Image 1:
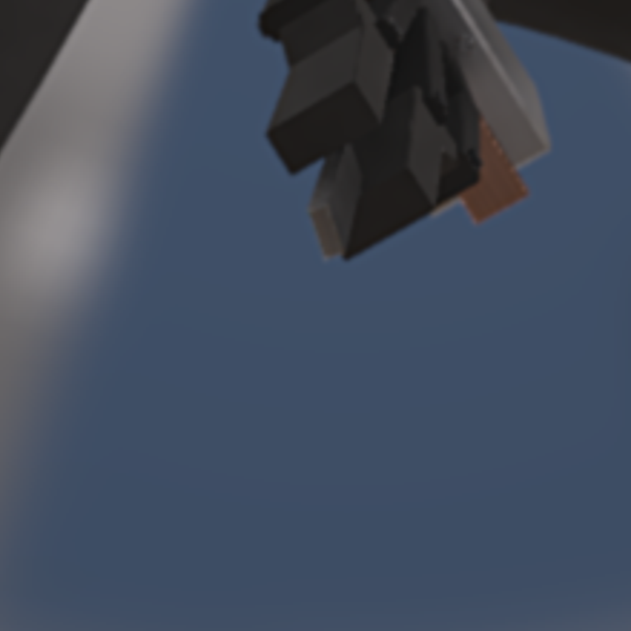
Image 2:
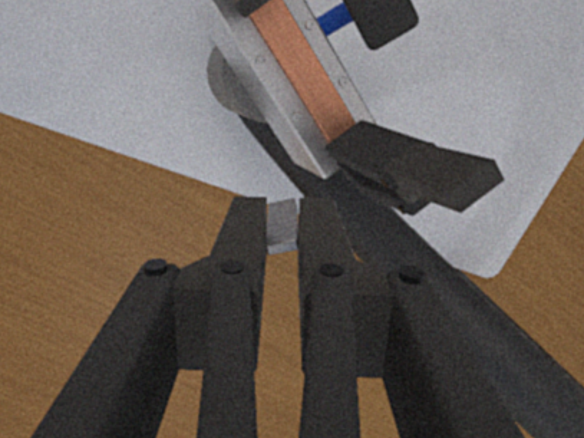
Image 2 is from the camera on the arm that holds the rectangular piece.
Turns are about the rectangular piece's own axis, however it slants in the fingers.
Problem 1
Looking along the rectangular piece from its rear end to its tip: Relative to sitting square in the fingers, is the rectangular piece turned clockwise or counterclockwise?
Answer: Counterclockwise

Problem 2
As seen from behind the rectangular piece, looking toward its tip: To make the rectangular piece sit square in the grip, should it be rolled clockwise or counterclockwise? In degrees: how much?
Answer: Clockwise, 14°

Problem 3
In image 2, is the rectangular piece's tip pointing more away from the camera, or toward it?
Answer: Away
